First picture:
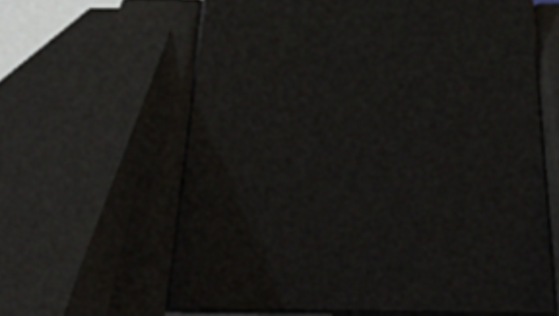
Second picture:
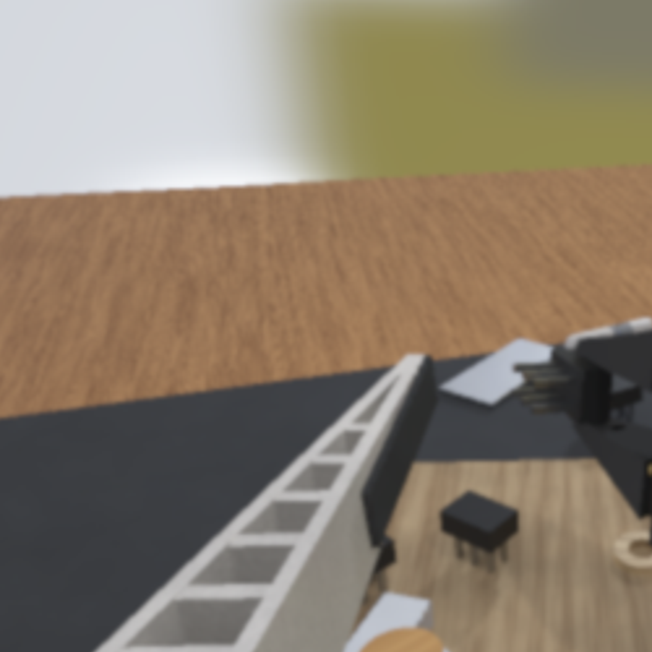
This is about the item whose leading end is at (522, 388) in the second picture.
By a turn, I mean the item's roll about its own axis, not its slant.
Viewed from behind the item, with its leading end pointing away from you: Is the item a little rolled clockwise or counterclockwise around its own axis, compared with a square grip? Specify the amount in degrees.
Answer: 0°
